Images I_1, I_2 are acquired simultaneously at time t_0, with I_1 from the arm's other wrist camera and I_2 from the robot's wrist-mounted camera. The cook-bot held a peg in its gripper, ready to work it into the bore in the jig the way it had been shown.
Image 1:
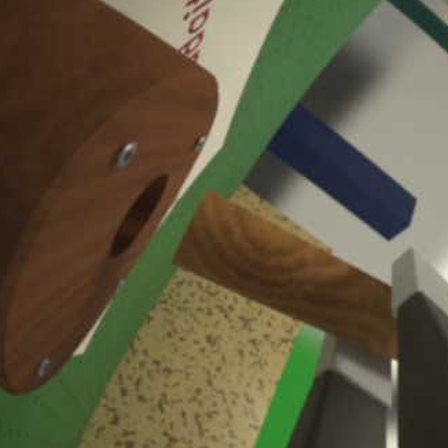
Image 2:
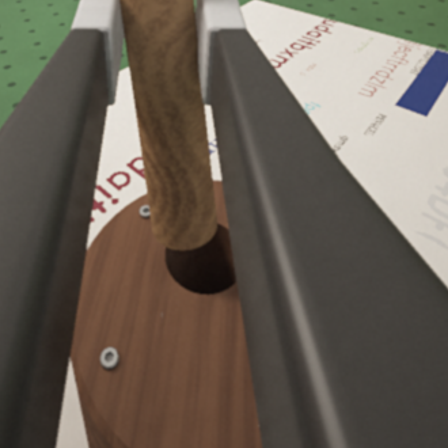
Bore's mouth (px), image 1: (139, 216)
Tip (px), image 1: (188, 225)
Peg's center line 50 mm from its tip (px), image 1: (372, 314)
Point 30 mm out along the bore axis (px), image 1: (246, 290)
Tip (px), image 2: (184, 223)
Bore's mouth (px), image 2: (204, 254)
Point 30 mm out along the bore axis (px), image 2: (202, 169)
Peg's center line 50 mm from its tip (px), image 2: (162, 47)
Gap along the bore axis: 11.2 mm
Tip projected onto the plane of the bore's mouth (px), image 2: (185, 253)
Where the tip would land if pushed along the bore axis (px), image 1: (149, 197)

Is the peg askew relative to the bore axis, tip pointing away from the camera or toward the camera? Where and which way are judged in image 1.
Toward

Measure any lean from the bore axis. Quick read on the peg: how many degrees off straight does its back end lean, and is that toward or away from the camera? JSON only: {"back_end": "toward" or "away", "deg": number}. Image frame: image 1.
{"back_end": "away", "deg": 6}

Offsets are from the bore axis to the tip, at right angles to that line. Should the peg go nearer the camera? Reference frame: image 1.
No

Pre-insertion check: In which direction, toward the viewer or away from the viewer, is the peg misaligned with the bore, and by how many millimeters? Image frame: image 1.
Toward the viewer, 2.3 mm

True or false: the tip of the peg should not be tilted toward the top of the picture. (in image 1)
False

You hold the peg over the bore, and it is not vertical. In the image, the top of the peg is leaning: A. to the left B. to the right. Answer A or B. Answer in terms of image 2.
A
